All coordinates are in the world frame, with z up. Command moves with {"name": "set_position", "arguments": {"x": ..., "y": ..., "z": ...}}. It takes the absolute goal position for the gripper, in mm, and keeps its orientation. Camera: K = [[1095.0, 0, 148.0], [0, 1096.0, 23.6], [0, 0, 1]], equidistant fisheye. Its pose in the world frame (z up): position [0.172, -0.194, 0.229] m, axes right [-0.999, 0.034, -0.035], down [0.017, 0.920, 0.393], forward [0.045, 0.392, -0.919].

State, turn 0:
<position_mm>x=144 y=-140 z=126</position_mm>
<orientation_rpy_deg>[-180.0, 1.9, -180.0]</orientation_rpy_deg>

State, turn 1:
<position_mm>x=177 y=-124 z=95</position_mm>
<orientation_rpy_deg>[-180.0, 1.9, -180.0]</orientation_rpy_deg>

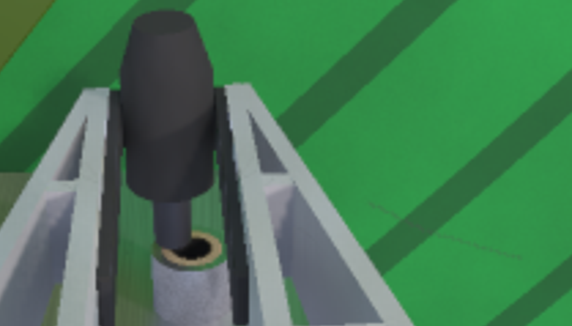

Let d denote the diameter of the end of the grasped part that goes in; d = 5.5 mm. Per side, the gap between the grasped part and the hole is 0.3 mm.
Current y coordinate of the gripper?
-124

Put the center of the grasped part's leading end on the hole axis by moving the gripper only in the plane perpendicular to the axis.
{"name": "set_position", "arguments": {"x": 174, "y": -124, "z": 95}}
